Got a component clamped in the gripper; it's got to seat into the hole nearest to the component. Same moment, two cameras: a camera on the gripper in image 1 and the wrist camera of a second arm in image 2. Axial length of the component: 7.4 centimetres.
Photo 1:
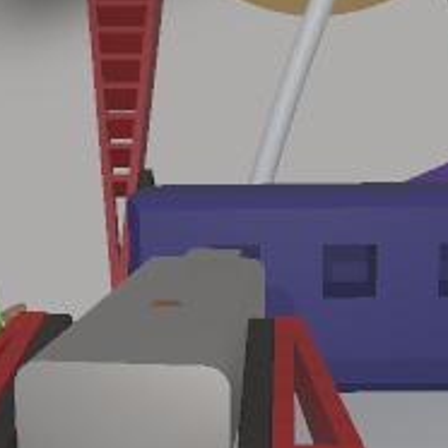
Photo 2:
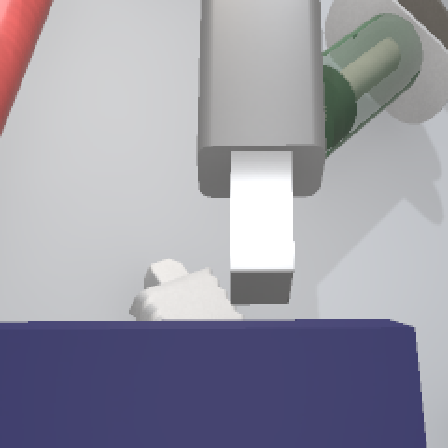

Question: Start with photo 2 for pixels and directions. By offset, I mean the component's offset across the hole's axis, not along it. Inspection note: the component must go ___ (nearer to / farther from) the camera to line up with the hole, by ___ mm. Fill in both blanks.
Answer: Farther from, 1.1 mm

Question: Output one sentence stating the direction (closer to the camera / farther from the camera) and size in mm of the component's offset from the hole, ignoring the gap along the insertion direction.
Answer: The component is 1.1 mm closer to the camera.

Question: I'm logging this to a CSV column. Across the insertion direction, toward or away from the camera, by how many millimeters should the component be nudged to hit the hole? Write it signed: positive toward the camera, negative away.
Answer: -1.1

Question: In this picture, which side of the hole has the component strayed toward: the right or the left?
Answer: It has strayed toward the right.

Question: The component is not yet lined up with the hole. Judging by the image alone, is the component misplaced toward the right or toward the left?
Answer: Toward the right

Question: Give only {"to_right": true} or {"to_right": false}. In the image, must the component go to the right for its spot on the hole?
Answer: {"to_right": false}
